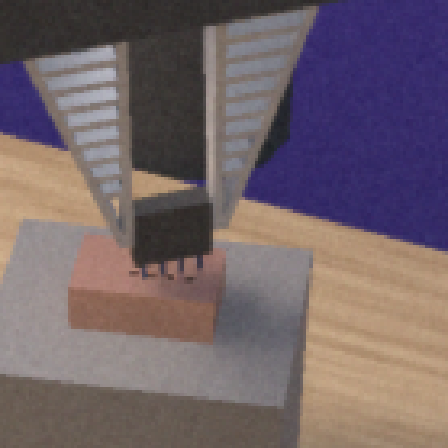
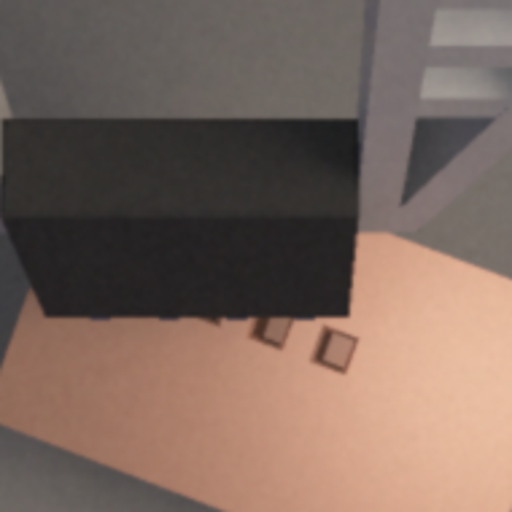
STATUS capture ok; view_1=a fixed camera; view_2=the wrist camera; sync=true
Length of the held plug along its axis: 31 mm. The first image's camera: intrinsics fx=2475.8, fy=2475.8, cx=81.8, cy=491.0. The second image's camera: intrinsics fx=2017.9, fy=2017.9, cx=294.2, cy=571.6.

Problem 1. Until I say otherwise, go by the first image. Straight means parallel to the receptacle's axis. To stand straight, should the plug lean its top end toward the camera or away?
away
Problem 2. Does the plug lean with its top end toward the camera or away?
toward
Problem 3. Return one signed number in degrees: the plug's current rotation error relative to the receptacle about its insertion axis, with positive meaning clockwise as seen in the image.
-22
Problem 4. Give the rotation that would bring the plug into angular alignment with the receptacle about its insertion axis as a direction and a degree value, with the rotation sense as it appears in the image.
clockwise 22 deg
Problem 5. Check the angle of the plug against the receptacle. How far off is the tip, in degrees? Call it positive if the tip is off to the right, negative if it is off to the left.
+2°
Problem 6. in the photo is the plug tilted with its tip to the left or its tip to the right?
right
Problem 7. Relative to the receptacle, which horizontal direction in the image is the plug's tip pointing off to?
Right
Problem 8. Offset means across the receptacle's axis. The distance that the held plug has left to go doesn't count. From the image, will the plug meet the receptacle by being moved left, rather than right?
Yes
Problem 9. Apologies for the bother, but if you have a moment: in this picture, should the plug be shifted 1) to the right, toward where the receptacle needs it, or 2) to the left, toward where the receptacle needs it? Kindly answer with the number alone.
2
